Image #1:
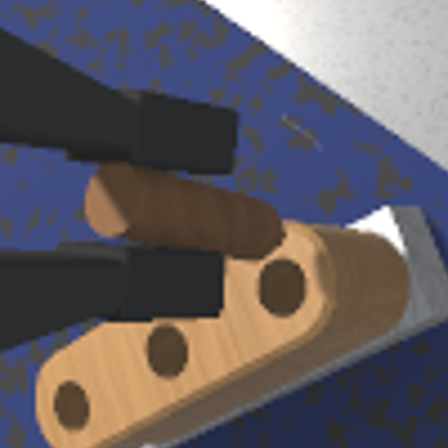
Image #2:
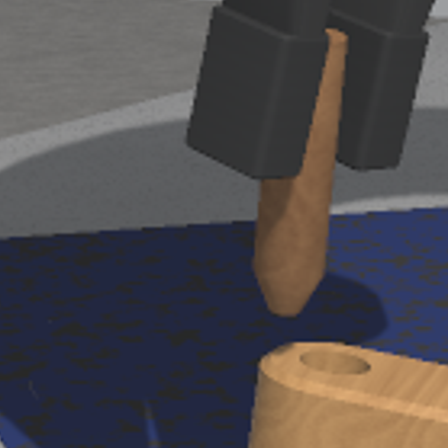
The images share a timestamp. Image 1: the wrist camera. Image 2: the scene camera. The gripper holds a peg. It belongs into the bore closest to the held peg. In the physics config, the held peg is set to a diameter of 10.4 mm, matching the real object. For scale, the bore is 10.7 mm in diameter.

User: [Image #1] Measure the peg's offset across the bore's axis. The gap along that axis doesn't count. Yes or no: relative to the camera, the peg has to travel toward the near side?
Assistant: No
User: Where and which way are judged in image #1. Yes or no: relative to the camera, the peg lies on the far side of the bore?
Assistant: No
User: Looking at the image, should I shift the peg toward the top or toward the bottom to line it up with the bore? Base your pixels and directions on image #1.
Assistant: Shift it toward the bottom of the image.
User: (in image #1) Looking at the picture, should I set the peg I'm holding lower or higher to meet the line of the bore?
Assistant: lower
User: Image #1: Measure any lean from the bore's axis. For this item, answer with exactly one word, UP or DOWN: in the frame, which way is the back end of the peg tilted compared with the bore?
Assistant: UP
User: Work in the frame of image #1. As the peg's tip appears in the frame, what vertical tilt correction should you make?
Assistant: Tip tilted up
